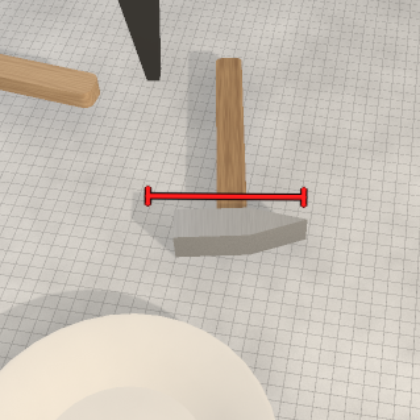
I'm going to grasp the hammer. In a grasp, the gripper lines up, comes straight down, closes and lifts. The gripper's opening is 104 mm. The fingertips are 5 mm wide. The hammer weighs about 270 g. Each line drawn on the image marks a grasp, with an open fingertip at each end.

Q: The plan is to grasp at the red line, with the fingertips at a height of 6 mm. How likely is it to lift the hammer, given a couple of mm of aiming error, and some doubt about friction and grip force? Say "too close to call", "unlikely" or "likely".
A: likely
